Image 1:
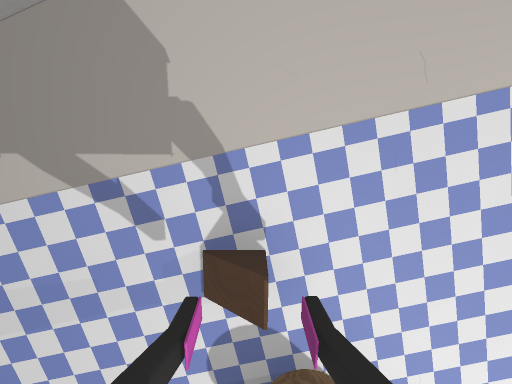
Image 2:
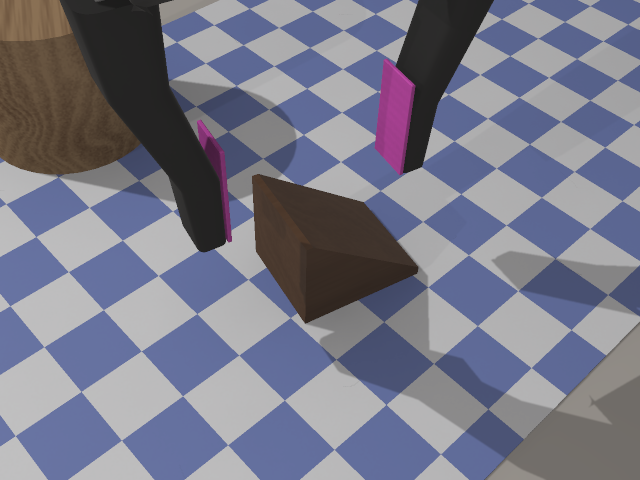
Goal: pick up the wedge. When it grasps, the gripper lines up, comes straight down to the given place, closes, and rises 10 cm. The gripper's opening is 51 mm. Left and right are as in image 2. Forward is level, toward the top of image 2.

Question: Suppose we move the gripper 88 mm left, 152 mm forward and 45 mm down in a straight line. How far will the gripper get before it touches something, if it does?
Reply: About 72 mm
